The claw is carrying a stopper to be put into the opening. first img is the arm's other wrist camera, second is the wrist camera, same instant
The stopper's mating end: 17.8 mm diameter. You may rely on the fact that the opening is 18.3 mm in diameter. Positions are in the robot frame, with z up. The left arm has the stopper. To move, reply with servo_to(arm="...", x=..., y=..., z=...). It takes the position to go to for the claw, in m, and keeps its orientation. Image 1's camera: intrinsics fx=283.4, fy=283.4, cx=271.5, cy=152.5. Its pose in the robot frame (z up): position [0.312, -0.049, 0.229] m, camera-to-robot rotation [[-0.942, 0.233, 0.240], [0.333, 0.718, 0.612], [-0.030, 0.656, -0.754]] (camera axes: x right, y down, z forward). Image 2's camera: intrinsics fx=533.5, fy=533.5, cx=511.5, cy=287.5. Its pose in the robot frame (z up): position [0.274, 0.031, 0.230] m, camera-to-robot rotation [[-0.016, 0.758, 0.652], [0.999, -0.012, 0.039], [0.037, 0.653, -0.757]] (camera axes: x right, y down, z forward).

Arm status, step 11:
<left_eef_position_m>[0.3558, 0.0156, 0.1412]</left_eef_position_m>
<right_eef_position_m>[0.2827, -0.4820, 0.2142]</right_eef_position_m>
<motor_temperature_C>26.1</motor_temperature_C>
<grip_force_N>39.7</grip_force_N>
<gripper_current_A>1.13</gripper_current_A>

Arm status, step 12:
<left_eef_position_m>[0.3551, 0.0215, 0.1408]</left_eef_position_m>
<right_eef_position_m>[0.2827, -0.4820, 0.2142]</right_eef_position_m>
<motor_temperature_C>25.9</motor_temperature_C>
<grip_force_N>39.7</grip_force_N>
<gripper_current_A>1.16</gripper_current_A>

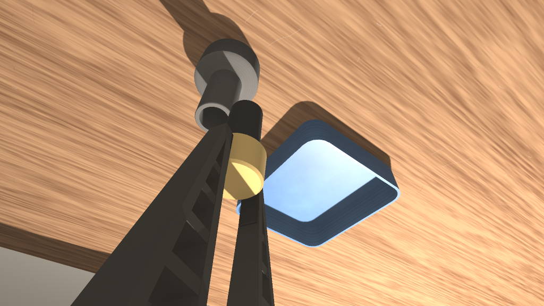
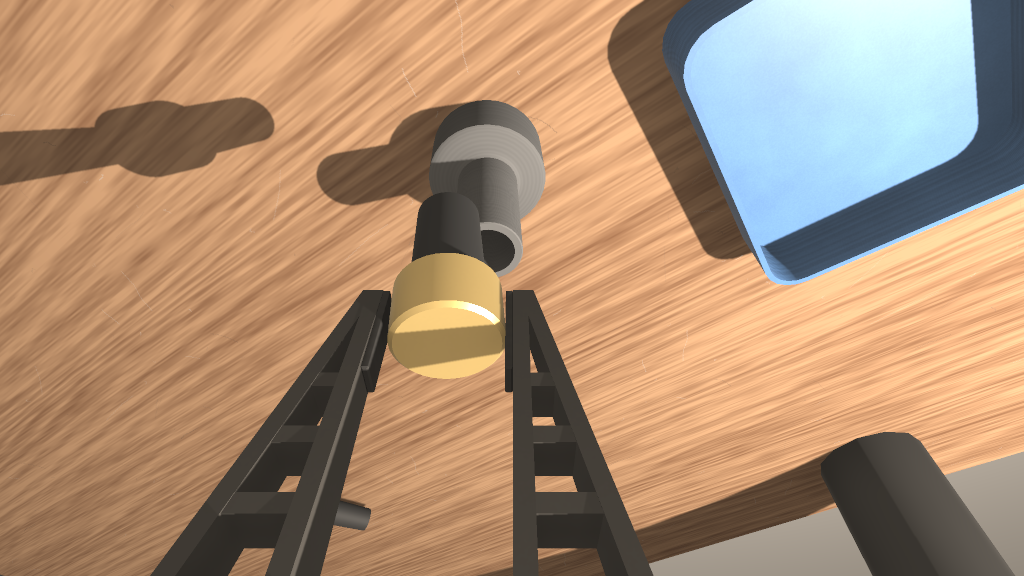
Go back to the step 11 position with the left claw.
servo_to(arm="left", x=0.3558, y=0.0156, z=0.1412)
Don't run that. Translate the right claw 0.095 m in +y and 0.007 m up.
servo_to(arm="right", x=0.2827, y=-0.3870, z=0.2212)
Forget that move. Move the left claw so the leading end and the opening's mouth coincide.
servo_to(arm="left", x=0.3834, y=0.0318, z=0.1188)
